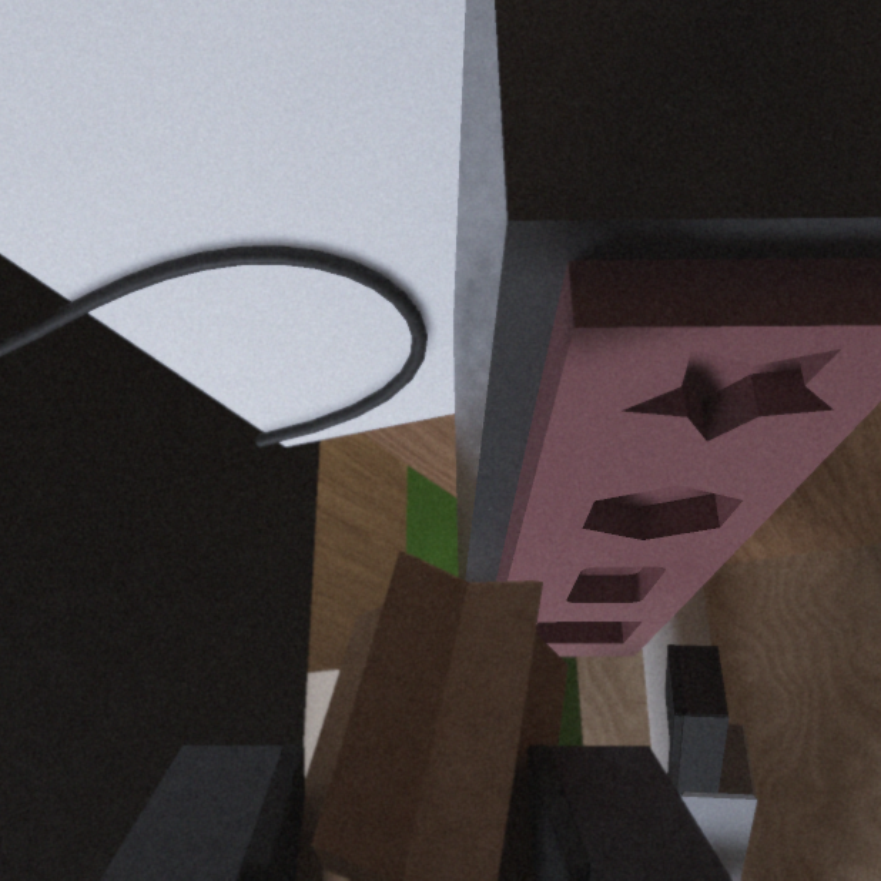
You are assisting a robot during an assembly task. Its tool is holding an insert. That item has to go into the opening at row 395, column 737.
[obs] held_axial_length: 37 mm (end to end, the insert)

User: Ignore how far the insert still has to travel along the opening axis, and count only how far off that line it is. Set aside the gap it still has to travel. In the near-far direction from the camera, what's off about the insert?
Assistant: It's too near the camera.
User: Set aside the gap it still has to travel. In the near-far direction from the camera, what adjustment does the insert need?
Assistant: Move it farther from the camera.
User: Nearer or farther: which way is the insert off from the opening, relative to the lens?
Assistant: Nearer
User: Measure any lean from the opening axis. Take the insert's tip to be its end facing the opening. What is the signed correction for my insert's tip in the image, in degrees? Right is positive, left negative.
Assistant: -8.7°
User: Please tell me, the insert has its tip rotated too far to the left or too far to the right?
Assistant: Too far to the right.
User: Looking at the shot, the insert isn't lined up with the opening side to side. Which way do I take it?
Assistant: Right
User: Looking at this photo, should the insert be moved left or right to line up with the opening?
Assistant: It should be moved right.
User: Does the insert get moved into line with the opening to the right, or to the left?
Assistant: right
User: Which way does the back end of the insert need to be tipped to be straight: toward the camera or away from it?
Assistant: The back end needs to be tipped away from the camera.
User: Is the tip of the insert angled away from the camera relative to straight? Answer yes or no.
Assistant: yes
